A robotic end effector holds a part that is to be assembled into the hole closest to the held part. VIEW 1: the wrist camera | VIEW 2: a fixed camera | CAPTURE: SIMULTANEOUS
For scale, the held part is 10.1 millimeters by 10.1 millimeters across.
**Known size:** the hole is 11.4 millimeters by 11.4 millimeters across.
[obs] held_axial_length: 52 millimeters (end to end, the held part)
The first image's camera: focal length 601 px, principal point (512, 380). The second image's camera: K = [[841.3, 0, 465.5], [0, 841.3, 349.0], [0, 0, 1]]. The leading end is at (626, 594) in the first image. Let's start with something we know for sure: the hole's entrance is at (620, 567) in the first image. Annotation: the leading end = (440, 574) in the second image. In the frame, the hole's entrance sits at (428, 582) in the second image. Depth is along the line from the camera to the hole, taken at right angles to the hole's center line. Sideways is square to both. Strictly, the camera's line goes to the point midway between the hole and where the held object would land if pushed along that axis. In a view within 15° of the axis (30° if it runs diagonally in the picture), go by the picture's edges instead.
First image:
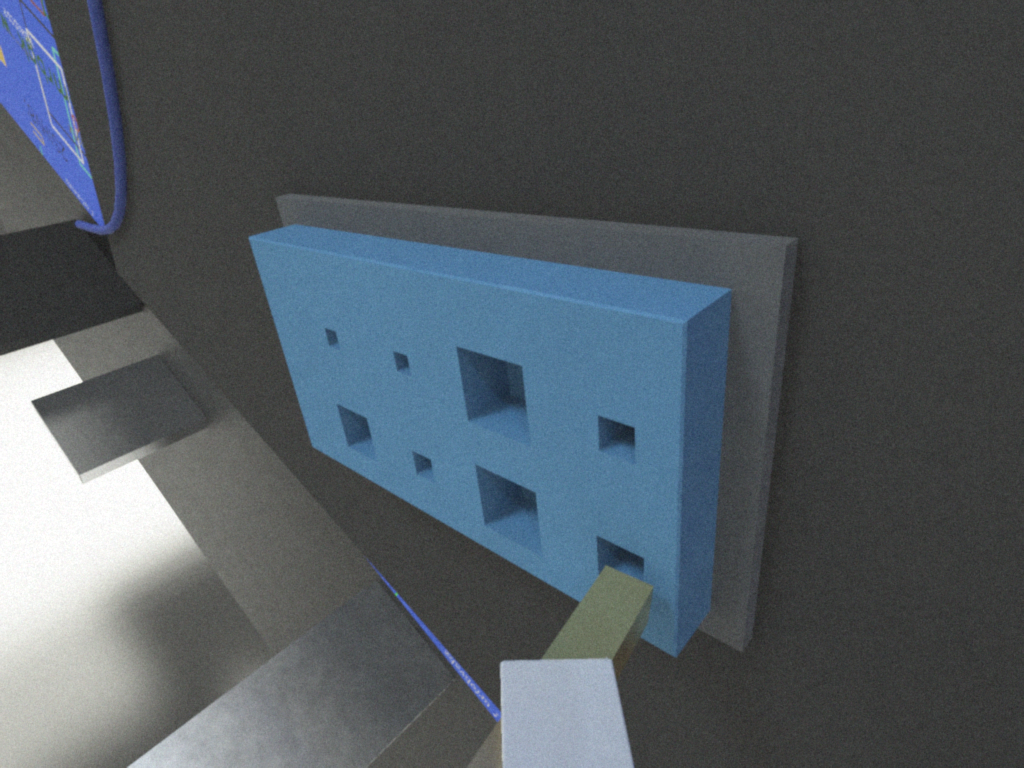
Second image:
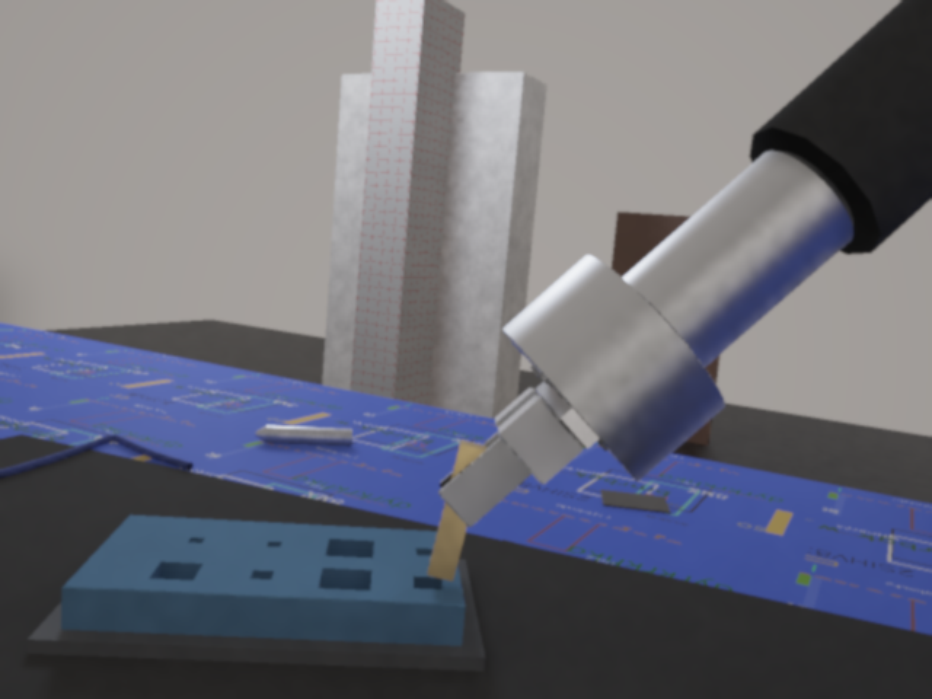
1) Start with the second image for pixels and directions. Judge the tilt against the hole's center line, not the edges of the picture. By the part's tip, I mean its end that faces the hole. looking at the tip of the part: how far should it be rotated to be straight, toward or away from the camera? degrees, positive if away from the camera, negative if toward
+5°

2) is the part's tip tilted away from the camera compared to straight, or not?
no
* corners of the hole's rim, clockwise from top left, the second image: (413, 576), (442, 577), (443, 589), (413, 588)
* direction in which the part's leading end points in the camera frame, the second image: [-0.24, 0.97, 0.05]
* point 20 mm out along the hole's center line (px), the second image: (432, 533)
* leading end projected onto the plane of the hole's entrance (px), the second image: (439, 584)
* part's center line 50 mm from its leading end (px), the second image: (472, 449)
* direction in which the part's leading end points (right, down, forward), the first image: [0.54, -0.38, 0.75]
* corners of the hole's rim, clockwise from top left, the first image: (596, 535), (644, 558), (644, 599), (598, 575)
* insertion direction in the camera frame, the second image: [-0.09, 0.99, 0.13]

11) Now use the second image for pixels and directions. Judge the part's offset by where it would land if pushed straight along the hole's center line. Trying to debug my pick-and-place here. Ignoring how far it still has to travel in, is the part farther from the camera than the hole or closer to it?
Closer

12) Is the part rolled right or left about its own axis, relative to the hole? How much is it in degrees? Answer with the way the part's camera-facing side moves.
left, 5°
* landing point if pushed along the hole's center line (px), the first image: (638, 580)
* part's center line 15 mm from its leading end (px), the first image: (594, 647)
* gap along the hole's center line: 0.0043 m

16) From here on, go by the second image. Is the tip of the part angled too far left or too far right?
Too far left

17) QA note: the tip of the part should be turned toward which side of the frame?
Right

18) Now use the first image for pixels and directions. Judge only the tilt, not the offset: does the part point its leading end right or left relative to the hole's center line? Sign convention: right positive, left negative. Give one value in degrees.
-7
